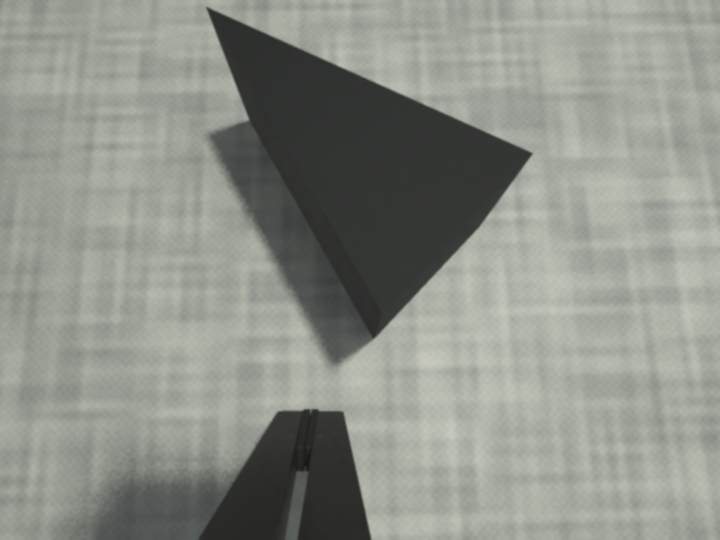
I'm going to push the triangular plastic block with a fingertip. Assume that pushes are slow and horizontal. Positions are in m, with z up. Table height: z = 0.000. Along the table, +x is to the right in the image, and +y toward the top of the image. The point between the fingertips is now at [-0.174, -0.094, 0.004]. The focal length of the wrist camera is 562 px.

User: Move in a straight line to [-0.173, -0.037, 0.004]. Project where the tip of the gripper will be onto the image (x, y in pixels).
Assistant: [320, 184]

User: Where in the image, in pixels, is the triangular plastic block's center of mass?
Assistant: [367, 195]

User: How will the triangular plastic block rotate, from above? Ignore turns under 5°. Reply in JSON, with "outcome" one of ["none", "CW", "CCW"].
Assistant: {"outcome": "CW"}

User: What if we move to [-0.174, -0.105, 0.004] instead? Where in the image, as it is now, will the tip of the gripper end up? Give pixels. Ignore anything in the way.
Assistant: [310, 473]
